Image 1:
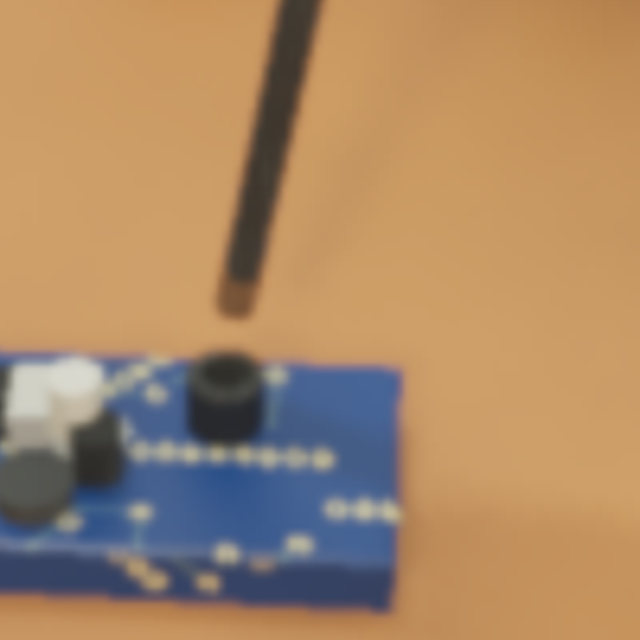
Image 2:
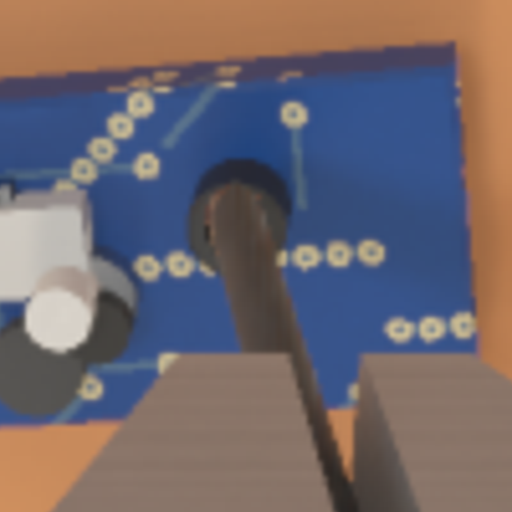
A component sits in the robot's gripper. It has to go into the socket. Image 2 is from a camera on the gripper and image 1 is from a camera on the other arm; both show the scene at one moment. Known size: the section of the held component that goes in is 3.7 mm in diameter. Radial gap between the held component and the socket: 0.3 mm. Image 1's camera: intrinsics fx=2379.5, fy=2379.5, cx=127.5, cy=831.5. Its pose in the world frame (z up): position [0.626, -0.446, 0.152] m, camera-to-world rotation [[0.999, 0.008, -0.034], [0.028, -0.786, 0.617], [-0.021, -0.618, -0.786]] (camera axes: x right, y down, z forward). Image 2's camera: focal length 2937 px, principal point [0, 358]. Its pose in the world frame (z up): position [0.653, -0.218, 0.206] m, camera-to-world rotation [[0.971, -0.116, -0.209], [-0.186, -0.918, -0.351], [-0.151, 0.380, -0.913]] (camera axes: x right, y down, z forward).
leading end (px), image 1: [234, 308]
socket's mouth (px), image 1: [225, 370]
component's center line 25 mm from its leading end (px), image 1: [289, 53]
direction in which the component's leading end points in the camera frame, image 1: [-0.14, 0.64, 0.75]
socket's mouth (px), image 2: [235, 232]
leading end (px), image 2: [233, 212]
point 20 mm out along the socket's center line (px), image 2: [211, 339]
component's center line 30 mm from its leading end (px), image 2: [272, 348]
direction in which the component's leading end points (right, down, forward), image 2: [0.00, -0.31, 0.95]
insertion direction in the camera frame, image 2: [0.15, -0.38, 0.91]
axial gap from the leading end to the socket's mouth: 4 mm
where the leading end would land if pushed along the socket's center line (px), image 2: [238, 191]
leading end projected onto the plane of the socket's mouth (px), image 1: [233, 348]
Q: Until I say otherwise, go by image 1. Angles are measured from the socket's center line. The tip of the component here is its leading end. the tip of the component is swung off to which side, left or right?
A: left
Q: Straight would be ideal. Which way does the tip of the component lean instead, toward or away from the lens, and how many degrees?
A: Toward the lens, 3°
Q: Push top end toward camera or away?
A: toward
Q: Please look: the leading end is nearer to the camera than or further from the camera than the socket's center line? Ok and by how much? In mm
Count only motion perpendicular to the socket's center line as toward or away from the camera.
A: further, 3 mm
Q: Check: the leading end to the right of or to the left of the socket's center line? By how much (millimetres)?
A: right, 1 mm
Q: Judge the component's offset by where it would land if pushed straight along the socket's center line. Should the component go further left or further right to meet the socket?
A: left
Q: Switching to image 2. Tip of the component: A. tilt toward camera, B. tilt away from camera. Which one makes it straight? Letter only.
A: A
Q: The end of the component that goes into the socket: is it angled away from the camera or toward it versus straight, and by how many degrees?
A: Away from the camera, 6°
